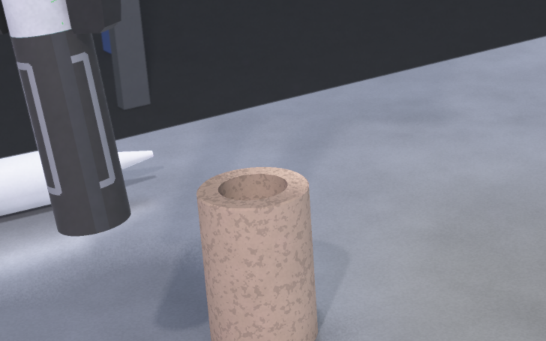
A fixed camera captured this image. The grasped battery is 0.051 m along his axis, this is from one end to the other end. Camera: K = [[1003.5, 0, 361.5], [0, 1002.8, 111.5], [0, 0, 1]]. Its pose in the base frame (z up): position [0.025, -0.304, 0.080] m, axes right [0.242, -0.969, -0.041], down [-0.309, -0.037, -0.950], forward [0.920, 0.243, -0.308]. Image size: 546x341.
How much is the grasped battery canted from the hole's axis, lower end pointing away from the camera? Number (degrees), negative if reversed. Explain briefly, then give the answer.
If it were straight, the grasped battery would be seen about 67° from end-on
It's seen about 71° from end-on
Its tail end leans 71 - 67 = 4° away from the camera, so its lower end points towards the camera
Final answer: -4
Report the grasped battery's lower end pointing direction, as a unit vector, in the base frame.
[-0.01, -0.10, -0.99]
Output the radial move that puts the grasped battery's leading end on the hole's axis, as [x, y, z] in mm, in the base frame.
[39.5, -18.0, 0.0]
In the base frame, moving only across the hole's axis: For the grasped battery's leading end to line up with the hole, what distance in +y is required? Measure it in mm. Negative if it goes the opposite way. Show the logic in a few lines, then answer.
Move right ≈ 33.5 mm, along [0.44, -0.90, 0.00]
Move away from the camera ≈ 27.6 mm, along [0.90, 0.44, 0.00]
y: 33.5 × -0.9 + 27.6 × 0.44 = -18.0 mm
Final answer: -18.0
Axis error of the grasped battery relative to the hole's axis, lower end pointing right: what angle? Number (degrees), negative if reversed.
5
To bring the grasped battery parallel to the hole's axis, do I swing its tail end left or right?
right
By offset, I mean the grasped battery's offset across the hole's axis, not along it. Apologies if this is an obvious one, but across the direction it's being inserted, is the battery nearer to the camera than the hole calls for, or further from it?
nearer
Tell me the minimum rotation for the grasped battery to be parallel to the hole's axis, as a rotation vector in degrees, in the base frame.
[6, 0, 0]
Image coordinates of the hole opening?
(252, 186)
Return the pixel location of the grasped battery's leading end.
(95, 222)
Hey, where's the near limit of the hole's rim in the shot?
(256, 199)
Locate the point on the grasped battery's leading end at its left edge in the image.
(58, 230)
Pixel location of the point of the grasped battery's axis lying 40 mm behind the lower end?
(49, 24)
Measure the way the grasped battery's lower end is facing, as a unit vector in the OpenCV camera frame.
[0.14, 0.95, 0.27]
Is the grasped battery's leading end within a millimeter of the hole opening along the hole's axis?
no
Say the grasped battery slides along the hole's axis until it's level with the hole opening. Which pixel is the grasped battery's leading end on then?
(99, 256)
